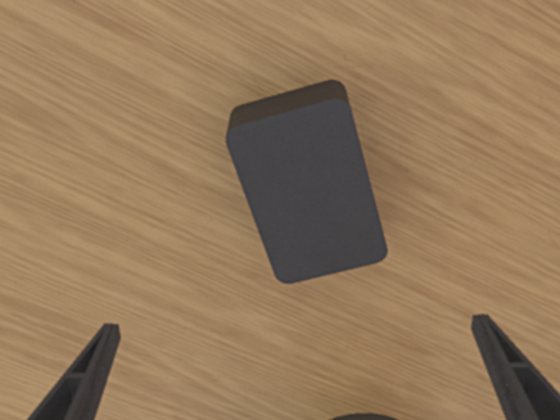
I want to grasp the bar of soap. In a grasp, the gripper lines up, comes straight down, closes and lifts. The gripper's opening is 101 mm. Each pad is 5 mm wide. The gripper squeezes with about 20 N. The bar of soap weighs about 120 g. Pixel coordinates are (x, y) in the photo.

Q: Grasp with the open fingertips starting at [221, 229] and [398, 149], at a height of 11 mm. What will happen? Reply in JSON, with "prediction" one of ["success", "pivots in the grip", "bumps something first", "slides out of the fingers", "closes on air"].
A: {"prediction": "success"}
